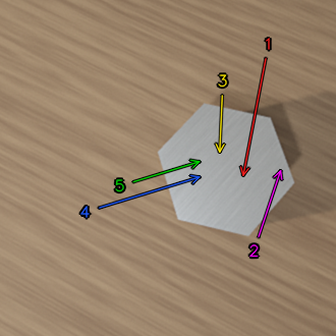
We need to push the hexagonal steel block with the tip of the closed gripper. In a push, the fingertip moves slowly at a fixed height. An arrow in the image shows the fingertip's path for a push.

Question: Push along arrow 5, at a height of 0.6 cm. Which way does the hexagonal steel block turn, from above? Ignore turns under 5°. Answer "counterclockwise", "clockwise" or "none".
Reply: clockwise
